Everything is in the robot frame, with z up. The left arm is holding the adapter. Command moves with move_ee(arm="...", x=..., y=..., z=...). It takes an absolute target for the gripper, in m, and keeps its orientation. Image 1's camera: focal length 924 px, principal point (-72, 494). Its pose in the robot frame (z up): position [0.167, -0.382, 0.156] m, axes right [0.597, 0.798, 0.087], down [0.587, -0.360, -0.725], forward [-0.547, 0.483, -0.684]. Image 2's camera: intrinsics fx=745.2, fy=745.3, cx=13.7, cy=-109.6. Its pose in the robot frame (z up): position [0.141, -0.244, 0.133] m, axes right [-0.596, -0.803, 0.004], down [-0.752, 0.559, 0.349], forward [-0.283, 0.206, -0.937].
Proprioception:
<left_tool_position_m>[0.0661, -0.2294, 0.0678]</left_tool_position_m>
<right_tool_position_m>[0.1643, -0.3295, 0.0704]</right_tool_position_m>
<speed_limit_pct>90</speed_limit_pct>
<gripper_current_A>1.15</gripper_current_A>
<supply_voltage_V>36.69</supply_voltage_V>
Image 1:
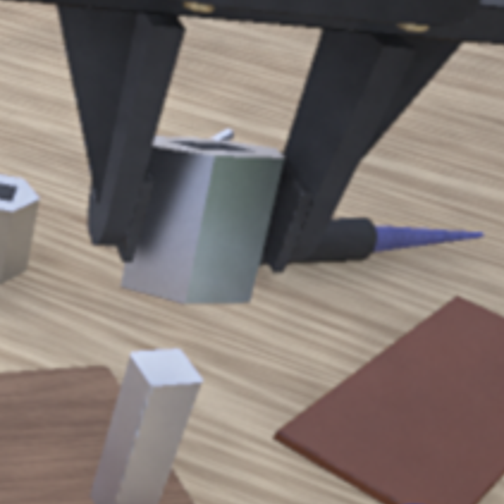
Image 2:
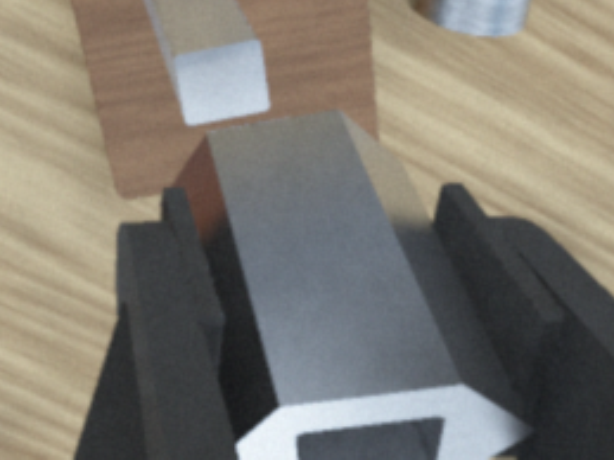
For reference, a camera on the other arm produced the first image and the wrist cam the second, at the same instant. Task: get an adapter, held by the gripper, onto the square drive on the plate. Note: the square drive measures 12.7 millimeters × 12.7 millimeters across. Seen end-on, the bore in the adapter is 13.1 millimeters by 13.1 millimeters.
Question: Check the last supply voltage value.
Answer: 36.69 V

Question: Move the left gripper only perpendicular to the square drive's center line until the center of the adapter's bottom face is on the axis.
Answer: move_ee(arm="left", x=0.0672, y=-0.2283, z=0.0678)

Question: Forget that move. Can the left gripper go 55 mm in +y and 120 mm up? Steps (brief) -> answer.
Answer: Now at [0.0661, -0.2294, 0.0678]
Move by [0.0000, 0.0550, 0.1200]
x: 0.0661 + 0.0000 = 0.0661
y: -0.2294 + 0.0550 = -0.1744
z: 0.0678 + 0.1200 = 0.1878
Answer: move_ee(arm="left", x=0.0661, y=-0.1744, z=0.1878)
